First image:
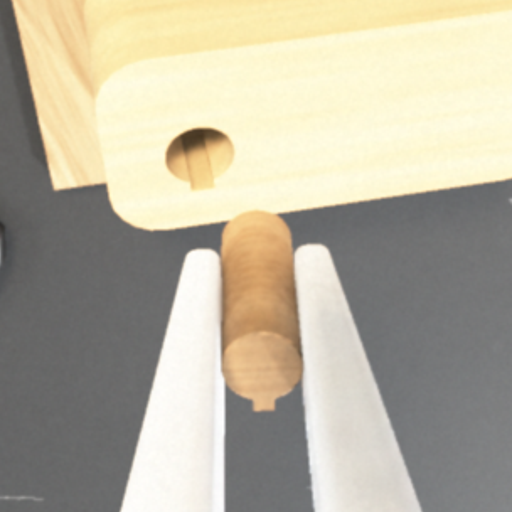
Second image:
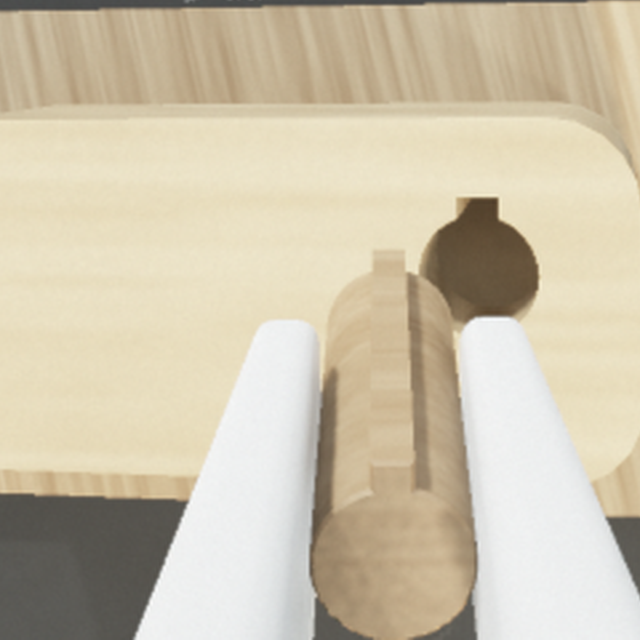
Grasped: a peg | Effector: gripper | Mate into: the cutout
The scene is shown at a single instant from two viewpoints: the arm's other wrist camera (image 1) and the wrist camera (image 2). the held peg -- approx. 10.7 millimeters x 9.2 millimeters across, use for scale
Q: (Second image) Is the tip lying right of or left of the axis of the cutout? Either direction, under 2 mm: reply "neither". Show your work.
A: Tip at x=389, y=326, cutout at x=478, y=275
Gap along the axis ≈ 19.9 mm
Pushed straight in, it lands at x=423, y=280
Its miss has a component of 55.6 px left
Scale that way ≈ 11.5 px/mm
Offset = 55.6 / 11.5 = 4.8 mm
Final answer: Left

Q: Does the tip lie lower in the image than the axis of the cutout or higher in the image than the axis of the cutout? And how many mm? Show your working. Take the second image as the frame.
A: Tip at x=389, y=326, cutout at x=478, y=275
Gap along the axis ≈ 19.9 mm
Pushed straight in, it lands at x=423, y=280
Its miss has a component of 6.0 px down in the image
Scale that way ≈ 11.72 px/mm
Offset = 6.0 / 11.72 = 0.5 mm
Final answer: 0.5 mm lower

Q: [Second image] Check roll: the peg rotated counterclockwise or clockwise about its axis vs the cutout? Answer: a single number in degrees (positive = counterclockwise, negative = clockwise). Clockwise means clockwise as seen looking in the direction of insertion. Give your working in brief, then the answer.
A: Across its tip, its midline runs from x=327, y=327 to x=451, y=325
Matched to the cutout, that would run from x=327, y=328 to x=451, y=324
So it's rolled about 1° clockwise
Final answer: -1

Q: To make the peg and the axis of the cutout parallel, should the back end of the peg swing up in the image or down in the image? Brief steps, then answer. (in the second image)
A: Tip at x=389, y=326
20 mm back along its center line: x=392, y=475
If it were straight, that would be at x=341, y=394
The difference has a component of 83.5 px down in the image
At about 17.06 px/mm, that's 83.5 / 17.06 = 4.9 mm
Its back end leans asin(4.9 / 20) = 14° that way, so its tip points up in the image
Final answer: Up

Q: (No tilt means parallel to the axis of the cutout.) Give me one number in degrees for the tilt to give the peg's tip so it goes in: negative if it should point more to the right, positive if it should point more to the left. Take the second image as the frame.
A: -8°
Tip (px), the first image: x=256, y=239
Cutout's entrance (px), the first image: x=199, y=155
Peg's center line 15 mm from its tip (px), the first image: x=259, y=299
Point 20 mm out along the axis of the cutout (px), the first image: x=220, y=247
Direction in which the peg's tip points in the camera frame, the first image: [0.01, -0.50, 0.87]
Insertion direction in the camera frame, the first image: [-0.15, -0.68, 0.71]
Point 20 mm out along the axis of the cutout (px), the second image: x=455, y=321
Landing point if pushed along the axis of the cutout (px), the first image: x=232, y=148

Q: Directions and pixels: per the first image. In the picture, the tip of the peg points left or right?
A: right
